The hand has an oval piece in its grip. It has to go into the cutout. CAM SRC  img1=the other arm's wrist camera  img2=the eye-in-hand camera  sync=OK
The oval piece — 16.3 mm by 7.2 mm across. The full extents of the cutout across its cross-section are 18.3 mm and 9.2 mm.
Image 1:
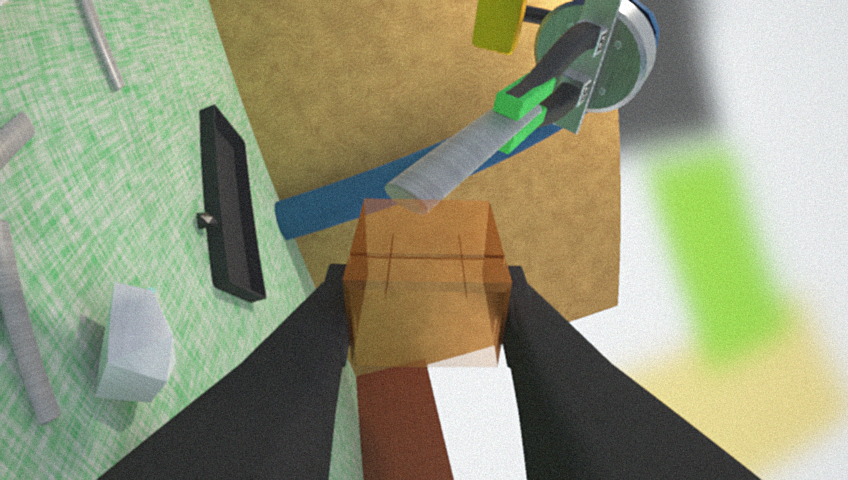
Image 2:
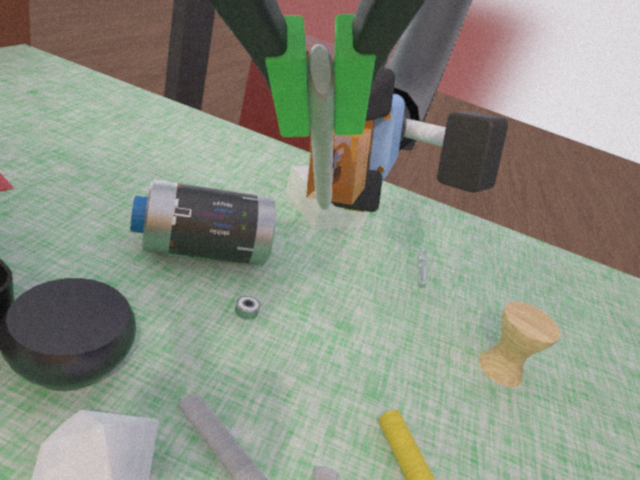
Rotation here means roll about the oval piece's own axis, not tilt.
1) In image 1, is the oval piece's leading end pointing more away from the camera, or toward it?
toward

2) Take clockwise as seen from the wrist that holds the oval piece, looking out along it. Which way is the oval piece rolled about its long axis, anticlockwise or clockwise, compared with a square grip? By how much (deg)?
4° anticlockwise
